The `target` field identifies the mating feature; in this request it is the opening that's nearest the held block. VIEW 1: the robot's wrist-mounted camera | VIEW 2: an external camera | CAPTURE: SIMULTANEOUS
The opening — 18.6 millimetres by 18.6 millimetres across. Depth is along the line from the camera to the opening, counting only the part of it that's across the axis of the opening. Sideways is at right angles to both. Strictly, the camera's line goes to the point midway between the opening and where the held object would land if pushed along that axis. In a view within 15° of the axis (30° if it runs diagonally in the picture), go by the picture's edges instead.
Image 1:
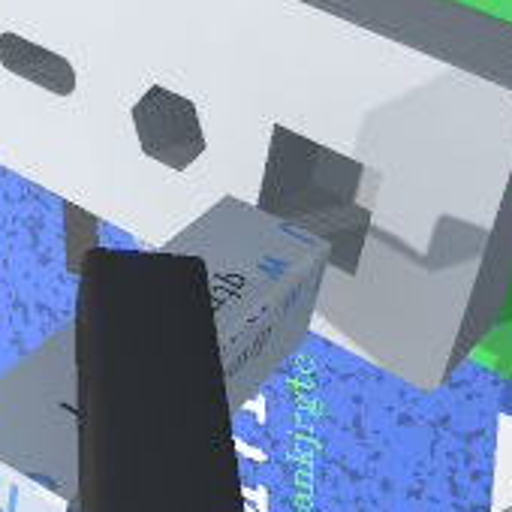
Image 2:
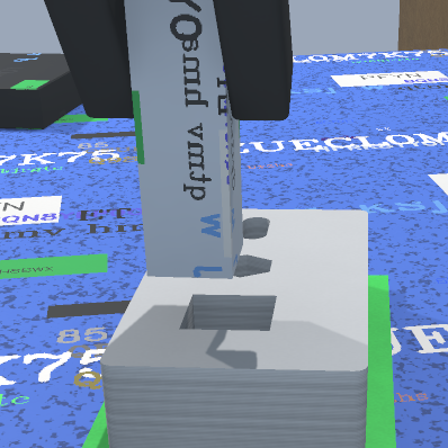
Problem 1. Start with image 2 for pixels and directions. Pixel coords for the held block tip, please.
(196, 259)
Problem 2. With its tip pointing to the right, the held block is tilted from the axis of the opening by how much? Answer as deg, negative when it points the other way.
0
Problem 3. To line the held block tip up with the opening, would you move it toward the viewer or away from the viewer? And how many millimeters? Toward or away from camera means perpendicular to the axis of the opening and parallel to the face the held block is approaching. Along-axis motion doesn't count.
toward, 0.9 mm
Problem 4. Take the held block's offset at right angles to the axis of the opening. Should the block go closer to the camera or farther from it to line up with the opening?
Closer
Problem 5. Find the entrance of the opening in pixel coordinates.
(229, 311)
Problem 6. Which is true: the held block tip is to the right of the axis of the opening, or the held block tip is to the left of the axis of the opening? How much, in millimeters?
left, 6.4 mm
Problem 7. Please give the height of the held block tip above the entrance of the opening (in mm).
11.5 mm
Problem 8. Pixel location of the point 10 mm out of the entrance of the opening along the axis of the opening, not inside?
(228, 267)
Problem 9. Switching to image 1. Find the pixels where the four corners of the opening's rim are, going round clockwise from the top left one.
(274, 122), (383, 173), (354, 277), (252, 225)
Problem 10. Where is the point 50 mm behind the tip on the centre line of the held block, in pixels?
(68, 450)
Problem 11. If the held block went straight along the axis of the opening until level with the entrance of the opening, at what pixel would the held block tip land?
(306, 235)
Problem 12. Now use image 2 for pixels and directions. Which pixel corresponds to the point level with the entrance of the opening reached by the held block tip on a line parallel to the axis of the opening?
(199, 311)
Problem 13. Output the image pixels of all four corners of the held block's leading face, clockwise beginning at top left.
(163, 242), (243, 244), (232, 279), (147, 276)
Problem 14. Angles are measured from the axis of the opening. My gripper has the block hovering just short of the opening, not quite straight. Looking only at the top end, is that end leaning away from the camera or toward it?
Toward the camera.
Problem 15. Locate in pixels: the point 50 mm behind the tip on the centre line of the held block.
(182, 4)
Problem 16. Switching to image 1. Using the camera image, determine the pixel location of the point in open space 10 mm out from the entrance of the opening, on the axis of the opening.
(280, 226)
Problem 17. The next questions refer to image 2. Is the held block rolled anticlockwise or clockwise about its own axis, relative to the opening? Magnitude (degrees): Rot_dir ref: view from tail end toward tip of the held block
clockwise, 1 deg
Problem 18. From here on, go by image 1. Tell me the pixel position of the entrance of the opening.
(314, 200)
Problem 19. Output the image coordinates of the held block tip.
(267, 266)
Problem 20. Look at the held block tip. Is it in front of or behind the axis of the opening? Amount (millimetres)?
behind, 5.5 mm
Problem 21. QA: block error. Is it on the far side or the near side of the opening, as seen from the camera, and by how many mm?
Far side, 5.5 mm
